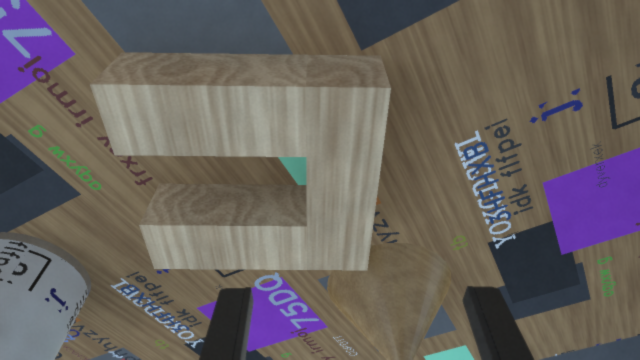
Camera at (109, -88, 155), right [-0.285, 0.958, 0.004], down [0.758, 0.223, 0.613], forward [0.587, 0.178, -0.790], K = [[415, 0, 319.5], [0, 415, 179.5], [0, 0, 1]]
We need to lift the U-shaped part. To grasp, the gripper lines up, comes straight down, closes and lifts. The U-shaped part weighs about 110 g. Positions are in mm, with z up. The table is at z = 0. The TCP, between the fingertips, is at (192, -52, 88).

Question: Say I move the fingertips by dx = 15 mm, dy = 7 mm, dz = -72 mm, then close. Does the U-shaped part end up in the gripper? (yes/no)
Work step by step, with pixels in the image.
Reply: Open fingertips: (284, 176) and (415, 175)
Their height above the table: 16 mm
Way in: clear.
The fingers overlap it by 12 mm from their tips.
Width at the pads: 27 mm
Once gripped, the pads press on it head-on.
Weight: about 110 g
Center of mass: (269, 172), 31 mm horizontally from the middle of where it's gripped
The pads can hold that.
Answer: yes

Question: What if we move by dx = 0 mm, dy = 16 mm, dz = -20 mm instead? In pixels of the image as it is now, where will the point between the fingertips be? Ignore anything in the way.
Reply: (403, 248)

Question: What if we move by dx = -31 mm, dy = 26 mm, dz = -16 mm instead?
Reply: (487, 188)

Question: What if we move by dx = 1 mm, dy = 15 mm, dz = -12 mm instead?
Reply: (400, 269)

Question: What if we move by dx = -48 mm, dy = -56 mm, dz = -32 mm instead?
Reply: (186, 8)

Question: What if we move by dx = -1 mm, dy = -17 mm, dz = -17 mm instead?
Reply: (300, 230)

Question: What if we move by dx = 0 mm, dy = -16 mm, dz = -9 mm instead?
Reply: (300, 254)

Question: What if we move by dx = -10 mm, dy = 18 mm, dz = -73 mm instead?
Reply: (395, 130)
